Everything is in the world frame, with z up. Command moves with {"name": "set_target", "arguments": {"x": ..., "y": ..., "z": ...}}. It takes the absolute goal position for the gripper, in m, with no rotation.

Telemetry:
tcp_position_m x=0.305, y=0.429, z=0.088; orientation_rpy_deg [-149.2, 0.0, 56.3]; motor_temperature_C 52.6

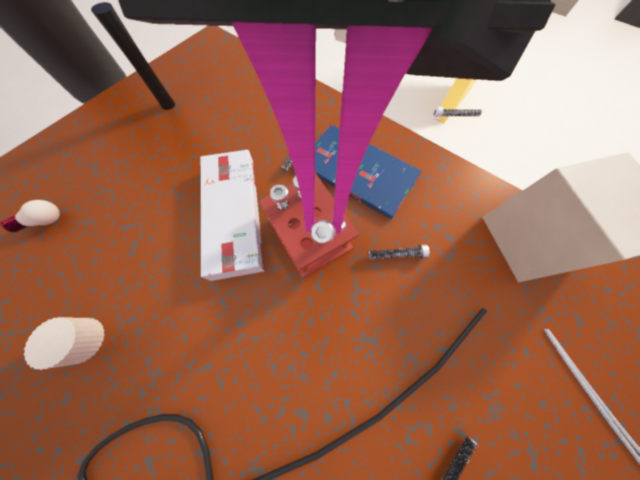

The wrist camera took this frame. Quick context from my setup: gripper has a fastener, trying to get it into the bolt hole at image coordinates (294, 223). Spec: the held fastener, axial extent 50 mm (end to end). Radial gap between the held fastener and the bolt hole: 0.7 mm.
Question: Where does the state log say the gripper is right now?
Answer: x=0.305, y=0.429, z=0.088
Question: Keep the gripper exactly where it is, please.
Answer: {"name": "set_target", "arguments": {"x": 0.305, "y": 0.429, "z": 0.088}}
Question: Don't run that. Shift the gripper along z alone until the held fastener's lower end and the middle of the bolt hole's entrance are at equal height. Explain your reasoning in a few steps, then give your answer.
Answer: Now at x=0.305, y=0.429, z=0.088
Move by x=0.000, y=0.000, z=-0.005
x: 0.305 + 0.000 = 0.305
y: 0.429 + 0.000 = 0.429
z: 0.088 - 0.005 = 0.083
Final answer: {"name": "set_target", "arguments": {"x": 0.305, "y": 0.429, "z": 0.083}}
